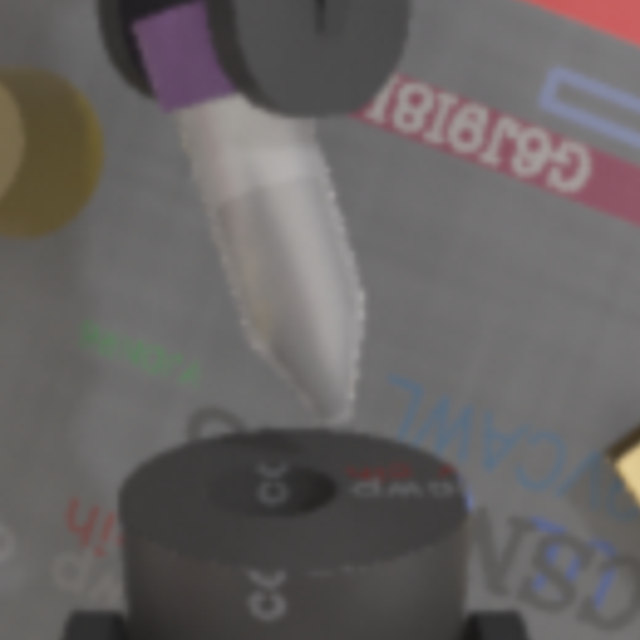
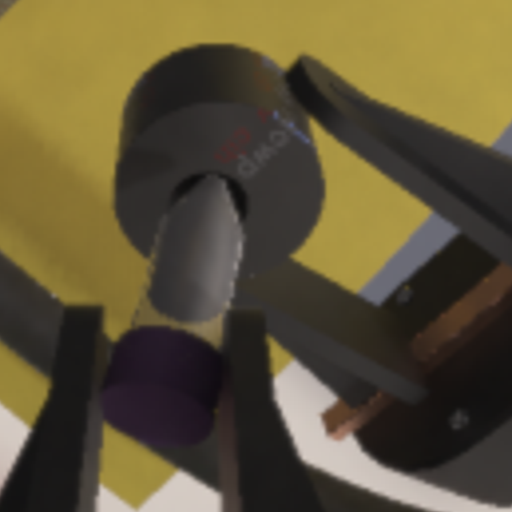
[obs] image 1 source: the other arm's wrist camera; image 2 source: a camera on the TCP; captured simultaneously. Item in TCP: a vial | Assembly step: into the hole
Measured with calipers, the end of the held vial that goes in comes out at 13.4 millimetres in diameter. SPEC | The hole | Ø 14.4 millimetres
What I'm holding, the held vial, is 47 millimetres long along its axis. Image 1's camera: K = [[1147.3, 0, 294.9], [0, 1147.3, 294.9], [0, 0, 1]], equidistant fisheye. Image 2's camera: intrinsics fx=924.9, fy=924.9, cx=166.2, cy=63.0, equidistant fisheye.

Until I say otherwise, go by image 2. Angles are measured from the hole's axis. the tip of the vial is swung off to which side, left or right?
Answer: right

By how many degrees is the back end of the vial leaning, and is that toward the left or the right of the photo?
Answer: 12°, toward the left.

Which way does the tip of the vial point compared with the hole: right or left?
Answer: Right

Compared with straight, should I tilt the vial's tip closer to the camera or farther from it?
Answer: Farther from the camera.

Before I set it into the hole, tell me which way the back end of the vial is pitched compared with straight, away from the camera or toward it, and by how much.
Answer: Away from the camera by 12°

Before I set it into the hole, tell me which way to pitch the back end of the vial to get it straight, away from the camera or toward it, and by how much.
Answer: Toward the camera by 12°

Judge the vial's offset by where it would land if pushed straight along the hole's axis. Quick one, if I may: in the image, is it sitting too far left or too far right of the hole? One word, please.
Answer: right

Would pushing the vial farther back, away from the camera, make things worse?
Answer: No

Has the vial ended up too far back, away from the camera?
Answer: No

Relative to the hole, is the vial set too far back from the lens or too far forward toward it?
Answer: Too far forward toward the lens, 9 mm.
